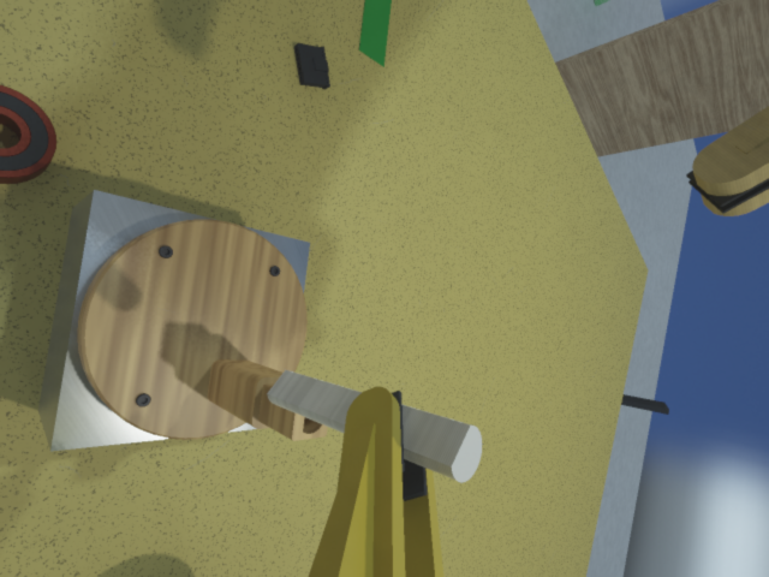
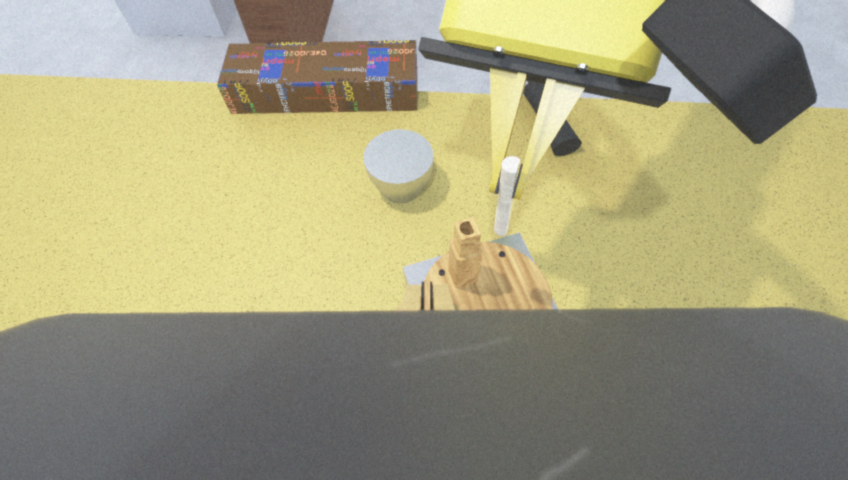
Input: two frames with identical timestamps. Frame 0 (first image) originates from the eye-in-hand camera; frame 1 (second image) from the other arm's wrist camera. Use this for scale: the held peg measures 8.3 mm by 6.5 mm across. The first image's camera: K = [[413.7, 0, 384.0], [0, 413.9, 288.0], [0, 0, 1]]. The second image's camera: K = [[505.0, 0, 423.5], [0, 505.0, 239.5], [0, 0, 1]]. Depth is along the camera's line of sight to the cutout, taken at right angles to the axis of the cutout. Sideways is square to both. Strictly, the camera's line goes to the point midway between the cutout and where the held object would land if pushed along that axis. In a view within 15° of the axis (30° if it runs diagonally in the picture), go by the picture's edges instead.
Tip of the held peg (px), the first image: [282, 387]
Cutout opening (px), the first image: [312, 417]
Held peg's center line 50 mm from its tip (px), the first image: [459, 450]
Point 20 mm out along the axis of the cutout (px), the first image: [359, 439]
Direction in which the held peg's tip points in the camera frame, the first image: [-0.71, -0.03, 0.70]
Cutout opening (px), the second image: [467, 228]
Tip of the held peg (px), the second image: [502, 228]
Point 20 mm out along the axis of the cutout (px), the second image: [469, 205]
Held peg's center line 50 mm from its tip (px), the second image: [511, 166]
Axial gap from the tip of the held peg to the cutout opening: 7 mm
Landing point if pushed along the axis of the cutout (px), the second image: [501, 236]
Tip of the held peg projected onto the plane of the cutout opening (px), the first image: [268, 382]

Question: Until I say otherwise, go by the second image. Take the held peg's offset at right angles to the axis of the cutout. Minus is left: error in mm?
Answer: 17 mm

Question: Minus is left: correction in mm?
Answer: -17 mm

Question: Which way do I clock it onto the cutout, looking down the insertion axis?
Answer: Counterclockwise

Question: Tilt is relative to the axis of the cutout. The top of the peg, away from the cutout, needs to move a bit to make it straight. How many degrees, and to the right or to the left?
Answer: 1.8° to the right

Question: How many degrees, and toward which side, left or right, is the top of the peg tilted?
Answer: 1.8 degrees, left

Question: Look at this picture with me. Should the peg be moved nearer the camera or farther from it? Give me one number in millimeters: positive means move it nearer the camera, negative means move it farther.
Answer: -2 mm

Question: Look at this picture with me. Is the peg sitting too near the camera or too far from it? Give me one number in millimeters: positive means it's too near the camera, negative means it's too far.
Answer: +2 mm

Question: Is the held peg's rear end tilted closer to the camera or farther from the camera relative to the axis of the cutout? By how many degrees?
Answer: Closer, 1.4°

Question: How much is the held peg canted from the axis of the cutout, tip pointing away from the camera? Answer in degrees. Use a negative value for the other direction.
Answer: 1.4

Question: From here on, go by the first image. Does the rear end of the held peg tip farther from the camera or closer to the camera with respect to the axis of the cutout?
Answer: Farther

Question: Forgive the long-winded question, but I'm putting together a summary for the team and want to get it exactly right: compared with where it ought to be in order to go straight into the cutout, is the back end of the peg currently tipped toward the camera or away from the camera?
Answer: Away

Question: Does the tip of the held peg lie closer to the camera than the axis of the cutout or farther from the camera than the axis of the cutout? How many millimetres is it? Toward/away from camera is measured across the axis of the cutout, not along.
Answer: Closer, 17 mm

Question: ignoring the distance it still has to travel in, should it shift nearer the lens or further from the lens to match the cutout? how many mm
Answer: further from the lens, 17 mm
